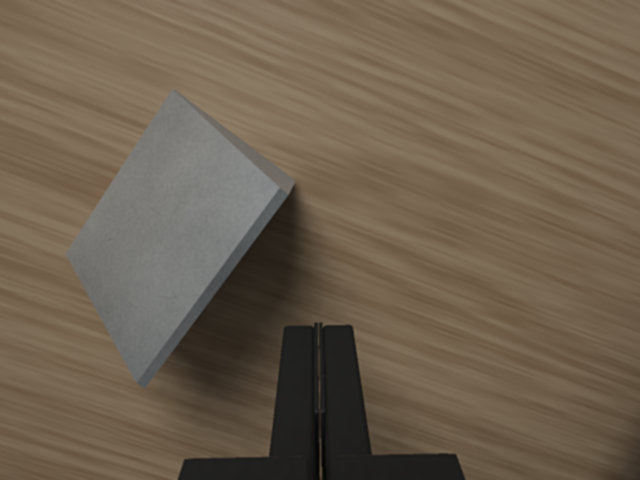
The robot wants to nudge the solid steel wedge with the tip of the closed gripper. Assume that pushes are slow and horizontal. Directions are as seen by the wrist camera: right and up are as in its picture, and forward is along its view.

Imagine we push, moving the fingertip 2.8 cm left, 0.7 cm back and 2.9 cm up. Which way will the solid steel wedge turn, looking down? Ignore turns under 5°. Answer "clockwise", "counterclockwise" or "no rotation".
counterclockwise

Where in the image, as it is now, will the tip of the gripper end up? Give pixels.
[179, 214]
